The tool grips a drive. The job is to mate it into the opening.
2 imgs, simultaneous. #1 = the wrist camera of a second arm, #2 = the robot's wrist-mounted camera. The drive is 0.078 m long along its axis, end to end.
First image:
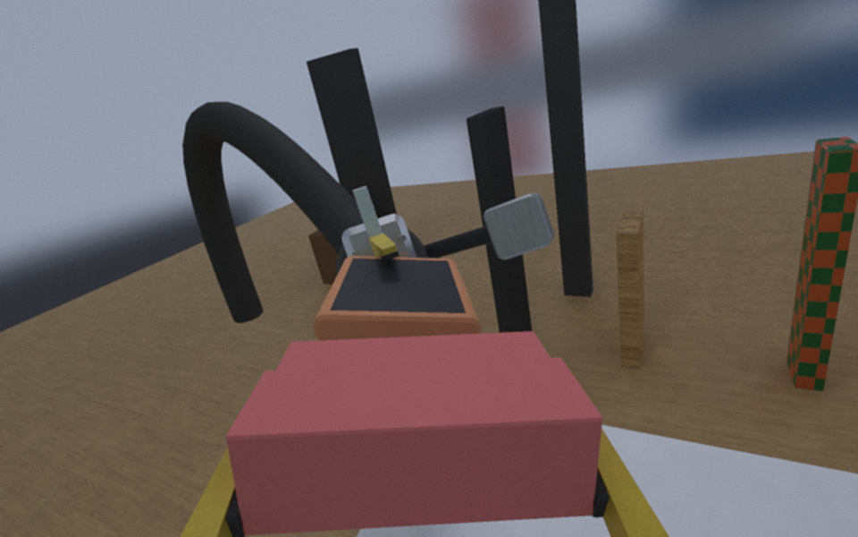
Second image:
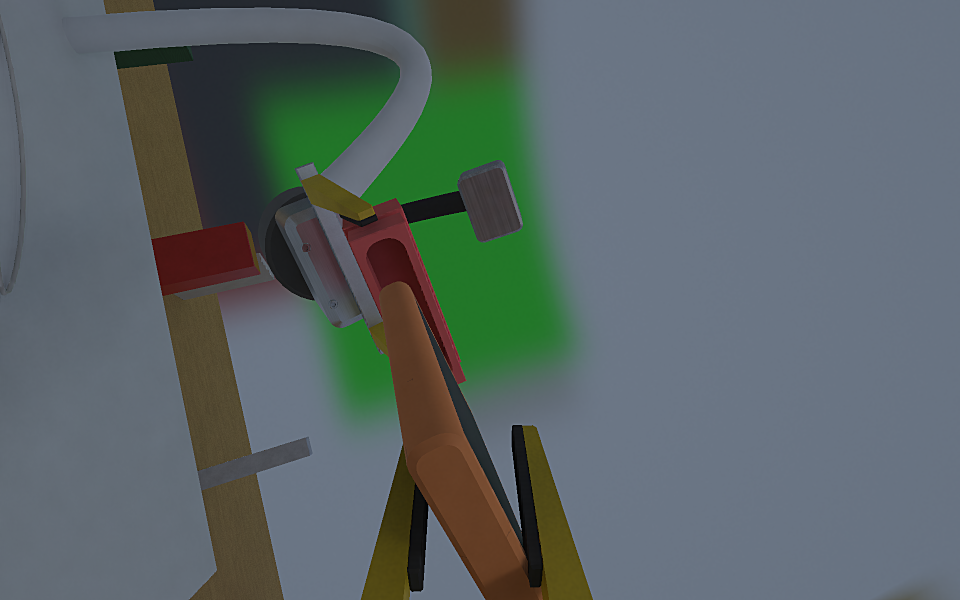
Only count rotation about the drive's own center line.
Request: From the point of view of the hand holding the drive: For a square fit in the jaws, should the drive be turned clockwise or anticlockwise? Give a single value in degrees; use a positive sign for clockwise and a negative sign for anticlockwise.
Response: 21
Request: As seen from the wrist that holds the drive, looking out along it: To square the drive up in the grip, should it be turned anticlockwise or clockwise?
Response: Clockwise
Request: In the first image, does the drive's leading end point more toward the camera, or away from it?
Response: Toward
